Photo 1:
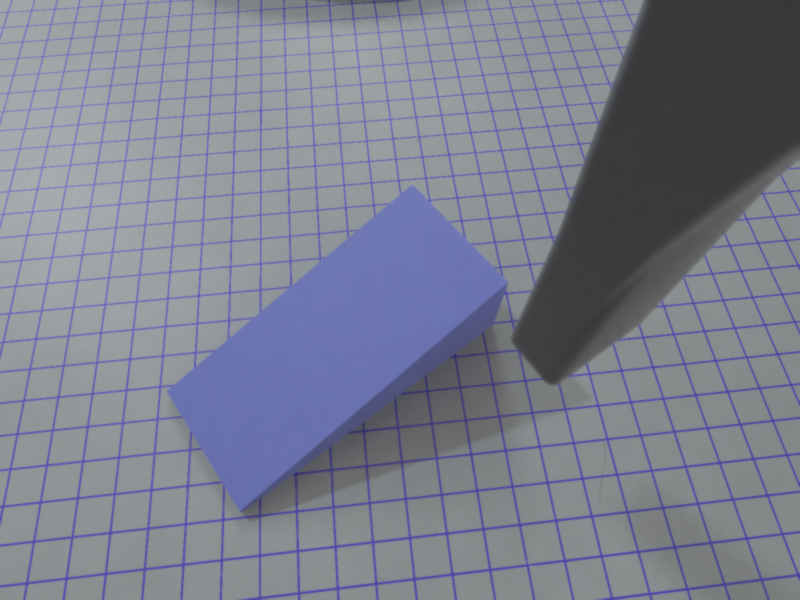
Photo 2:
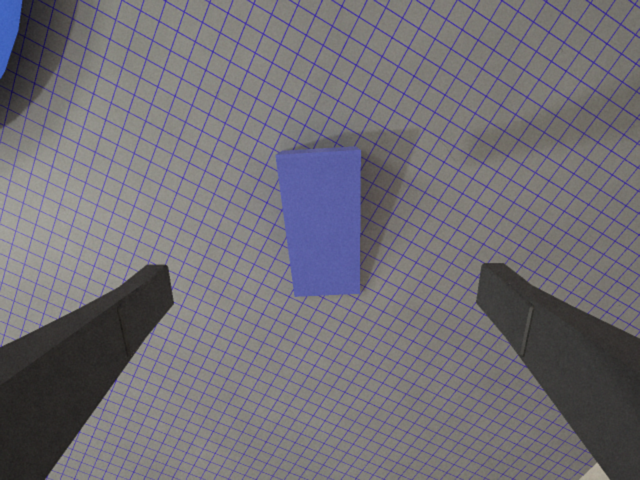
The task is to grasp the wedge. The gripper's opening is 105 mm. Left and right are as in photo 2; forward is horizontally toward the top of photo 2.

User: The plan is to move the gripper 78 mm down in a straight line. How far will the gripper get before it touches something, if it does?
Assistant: All the way
